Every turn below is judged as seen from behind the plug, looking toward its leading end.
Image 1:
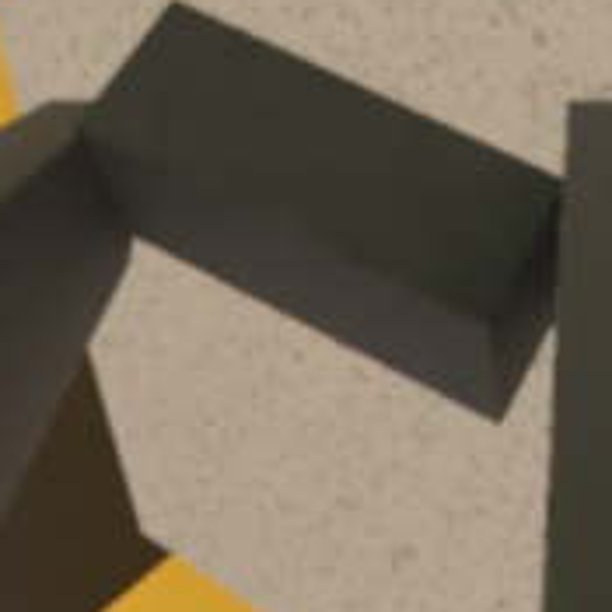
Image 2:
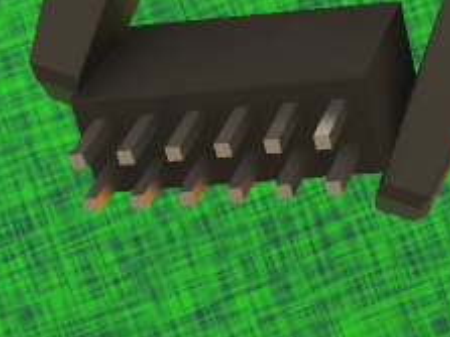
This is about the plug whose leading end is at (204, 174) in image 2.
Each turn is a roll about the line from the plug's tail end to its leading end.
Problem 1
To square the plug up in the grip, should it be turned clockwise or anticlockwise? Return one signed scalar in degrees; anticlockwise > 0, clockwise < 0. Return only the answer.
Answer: +26

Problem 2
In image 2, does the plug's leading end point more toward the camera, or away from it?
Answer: toward
